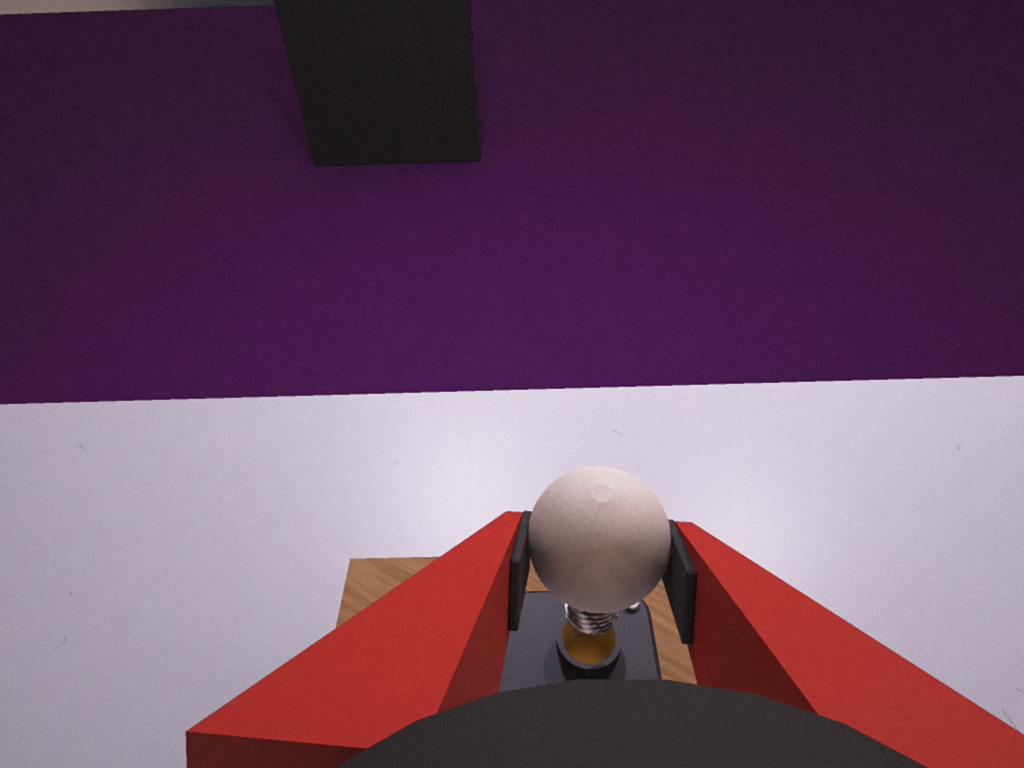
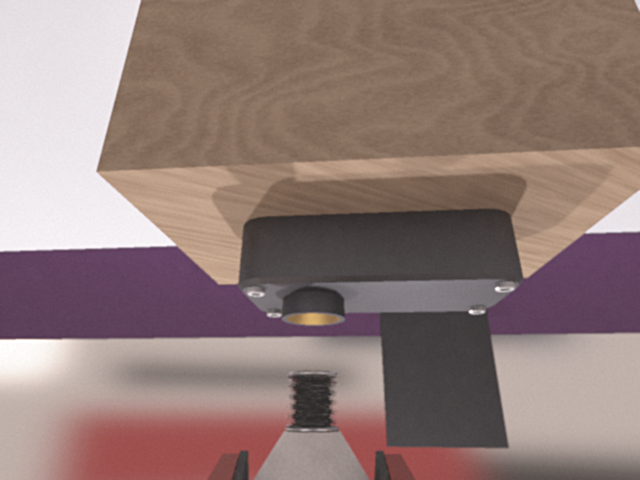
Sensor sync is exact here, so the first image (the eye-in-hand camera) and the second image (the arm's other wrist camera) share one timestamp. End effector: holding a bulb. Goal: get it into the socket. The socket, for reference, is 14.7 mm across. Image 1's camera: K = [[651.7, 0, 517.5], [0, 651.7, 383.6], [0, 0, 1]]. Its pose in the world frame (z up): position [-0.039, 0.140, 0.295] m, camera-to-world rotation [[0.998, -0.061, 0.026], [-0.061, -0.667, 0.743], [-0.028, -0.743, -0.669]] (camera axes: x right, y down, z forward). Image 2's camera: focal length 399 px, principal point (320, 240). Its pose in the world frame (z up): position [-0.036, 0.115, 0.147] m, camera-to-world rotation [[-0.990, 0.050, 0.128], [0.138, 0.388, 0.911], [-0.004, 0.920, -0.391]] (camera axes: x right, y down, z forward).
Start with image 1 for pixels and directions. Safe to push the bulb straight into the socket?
Yes. It's lined up and straight, so push it straight in.
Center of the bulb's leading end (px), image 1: (591, 611)
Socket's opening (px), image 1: (589, 637)
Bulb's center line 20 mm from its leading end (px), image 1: (595, 568)
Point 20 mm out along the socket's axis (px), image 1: (592, 599)
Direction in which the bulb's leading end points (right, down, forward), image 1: [0.03, 0.74, 0.67]
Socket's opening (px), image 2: (313, 319)
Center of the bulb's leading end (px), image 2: (312, 372)
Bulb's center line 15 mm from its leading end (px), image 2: (312, 435)
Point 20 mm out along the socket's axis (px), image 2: (312, 396)
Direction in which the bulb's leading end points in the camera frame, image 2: [0.00, -0.92, 0.39]
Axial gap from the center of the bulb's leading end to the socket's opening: 14.2 mm
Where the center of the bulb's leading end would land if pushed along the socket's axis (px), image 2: (313, 319)
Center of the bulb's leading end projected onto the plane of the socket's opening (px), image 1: (589, 637)
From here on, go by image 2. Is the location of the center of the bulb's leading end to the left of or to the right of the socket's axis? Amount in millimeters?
0.0 mm
